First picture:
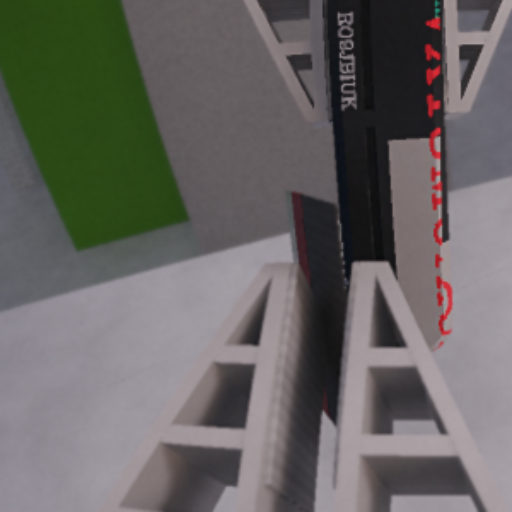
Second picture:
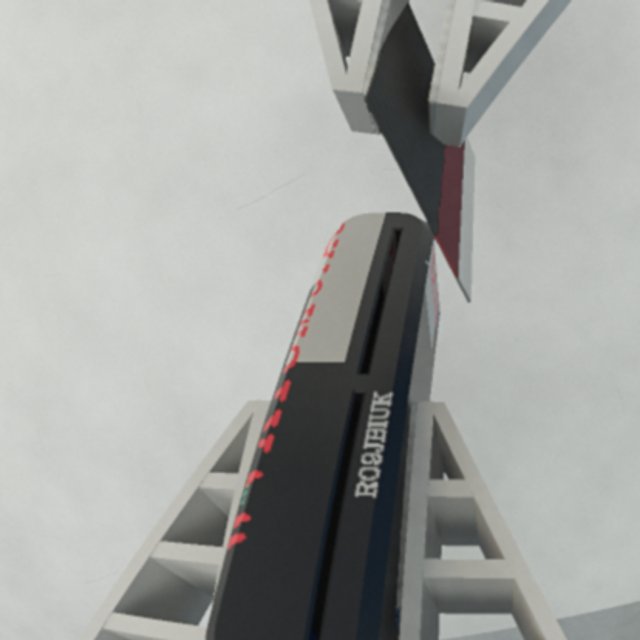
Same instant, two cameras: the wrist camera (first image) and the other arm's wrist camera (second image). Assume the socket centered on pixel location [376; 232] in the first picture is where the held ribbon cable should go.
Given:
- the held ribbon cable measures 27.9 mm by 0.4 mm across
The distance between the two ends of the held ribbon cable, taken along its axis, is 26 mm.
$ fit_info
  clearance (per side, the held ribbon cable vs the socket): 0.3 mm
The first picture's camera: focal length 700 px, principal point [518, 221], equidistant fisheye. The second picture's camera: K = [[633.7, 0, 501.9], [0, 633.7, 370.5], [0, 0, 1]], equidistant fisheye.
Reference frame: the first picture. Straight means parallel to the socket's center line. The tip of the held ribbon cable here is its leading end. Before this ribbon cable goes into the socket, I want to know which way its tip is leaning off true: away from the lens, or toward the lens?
Away from the lens
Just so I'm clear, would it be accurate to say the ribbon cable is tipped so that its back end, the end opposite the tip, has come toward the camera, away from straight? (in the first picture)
Yes
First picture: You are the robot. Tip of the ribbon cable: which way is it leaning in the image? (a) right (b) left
b
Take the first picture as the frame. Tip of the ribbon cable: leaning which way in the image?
Left
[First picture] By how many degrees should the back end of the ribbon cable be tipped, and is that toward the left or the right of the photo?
15°, toward the left.
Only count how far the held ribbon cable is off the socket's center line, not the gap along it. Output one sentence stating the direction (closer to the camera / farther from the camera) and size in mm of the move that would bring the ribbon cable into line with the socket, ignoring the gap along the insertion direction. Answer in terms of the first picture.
Move it 8 mm closer to the camera.
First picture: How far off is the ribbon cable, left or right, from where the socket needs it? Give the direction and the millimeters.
10 mm left
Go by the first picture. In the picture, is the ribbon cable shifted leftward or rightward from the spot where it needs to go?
It's shifted leftward.
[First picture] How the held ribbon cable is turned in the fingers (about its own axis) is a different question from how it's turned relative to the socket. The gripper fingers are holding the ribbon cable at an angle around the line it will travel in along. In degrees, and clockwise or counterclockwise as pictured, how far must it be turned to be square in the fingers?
4 degrees, clockwise
